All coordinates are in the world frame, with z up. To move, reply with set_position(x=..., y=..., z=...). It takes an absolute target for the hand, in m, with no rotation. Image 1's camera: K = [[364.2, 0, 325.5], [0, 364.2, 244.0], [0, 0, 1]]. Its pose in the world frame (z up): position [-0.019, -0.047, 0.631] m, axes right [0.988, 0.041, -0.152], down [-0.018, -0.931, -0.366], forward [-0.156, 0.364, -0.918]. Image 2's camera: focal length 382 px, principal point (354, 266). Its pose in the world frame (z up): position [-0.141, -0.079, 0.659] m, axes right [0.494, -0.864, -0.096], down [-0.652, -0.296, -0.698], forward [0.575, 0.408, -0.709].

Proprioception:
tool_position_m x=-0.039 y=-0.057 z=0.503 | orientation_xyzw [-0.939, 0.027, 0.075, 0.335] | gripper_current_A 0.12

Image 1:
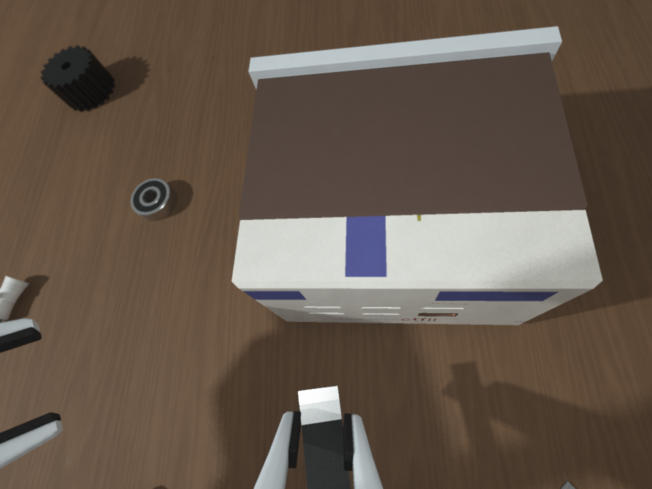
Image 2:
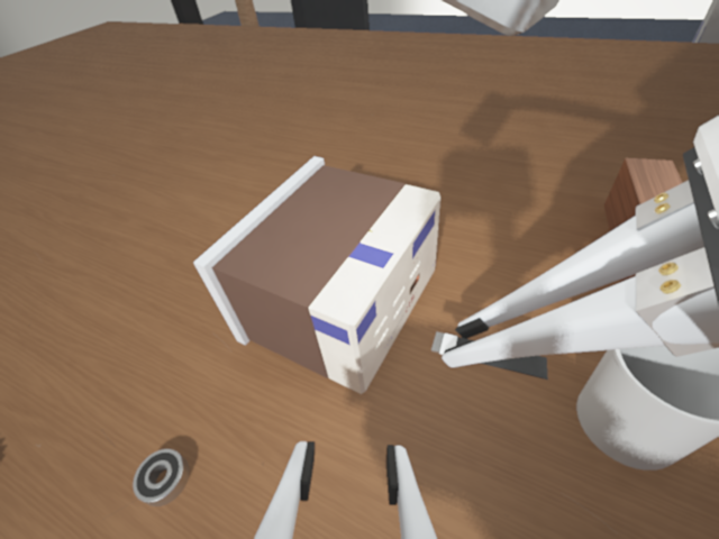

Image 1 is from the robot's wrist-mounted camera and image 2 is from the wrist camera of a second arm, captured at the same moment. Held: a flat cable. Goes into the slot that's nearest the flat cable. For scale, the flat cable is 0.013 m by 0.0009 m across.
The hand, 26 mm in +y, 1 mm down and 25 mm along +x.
set_position(x=-0.014, y=-0.031, z=0.502)
